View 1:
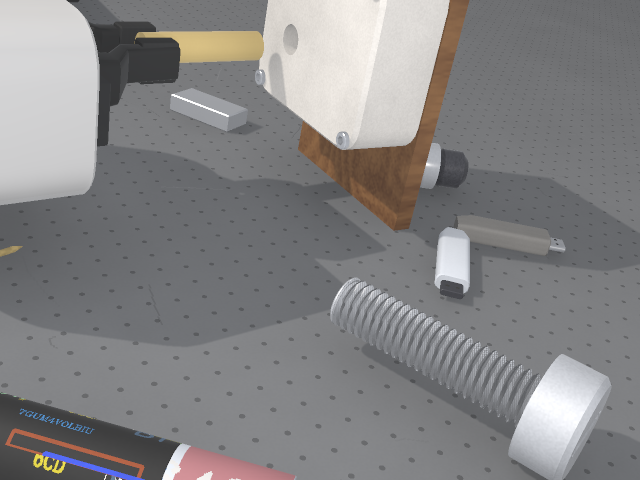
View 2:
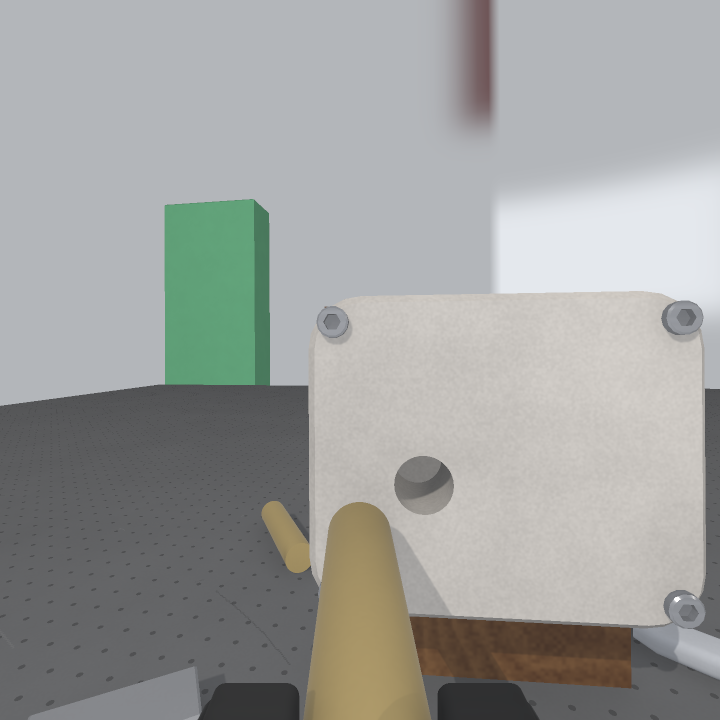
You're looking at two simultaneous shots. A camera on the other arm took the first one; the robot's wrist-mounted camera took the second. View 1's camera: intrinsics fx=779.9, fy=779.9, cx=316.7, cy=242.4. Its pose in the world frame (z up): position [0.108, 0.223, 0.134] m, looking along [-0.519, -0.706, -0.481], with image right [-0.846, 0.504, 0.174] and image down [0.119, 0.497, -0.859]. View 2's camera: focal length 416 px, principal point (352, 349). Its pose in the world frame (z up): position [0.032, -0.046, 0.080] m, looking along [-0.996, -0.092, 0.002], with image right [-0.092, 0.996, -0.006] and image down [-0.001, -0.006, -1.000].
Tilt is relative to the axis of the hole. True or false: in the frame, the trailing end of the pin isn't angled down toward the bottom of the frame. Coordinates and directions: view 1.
False
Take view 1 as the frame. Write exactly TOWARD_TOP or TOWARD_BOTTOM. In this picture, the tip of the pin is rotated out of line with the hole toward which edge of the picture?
TOWARD_TOP
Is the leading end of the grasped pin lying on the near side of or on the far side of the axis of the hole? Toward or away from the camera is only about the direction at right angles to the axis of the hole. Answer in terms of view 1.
Far side
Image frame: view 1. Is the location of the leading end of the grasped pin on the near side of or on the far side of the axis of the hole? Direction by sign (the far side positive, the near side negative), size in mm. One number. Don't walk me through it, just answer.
+13.8
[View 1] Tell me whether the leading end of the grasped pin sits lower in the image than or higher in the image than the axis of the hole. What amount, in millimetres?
Lower, 2.5 mm
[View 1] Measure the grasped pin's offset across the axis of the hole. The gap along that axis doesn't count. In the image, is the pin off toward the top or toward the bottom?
Bottom
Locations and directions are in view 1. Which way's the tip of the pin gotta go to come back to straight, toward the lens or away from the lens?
Toward
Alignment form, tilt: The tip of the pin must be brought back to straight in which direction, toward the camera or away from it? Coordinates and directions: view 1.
The tip must be brought back 5° toward the camera.
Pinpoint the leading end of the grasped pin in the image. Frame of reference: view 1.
(256, 45)
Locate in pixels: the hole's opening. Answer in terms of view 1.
(290, 39)
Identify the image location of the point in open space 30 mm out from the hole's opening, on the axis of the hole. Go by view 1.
(221, 38)
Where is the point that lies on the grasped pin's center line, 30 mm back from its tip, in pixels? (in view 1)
(189, 47)
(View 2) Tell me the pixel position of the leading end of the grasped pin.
(359, 533)
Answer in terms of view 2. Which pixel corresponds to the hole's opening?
(423, 485)
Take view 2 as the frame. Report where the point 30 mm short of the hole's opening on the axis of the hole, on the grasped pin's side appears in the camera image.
(442, 561)
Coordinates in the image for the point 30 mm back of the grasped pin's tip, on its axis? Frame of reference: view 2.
(364, 651)
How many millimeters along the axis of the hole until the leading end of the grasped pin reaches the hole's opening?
8.0 mm
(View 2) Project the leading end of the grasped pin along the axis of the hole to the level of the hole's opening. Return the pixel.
(362, 516)
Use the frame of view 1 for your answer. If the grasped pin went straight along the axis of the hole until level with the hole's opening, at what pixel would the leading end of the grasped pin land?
(273, 45)
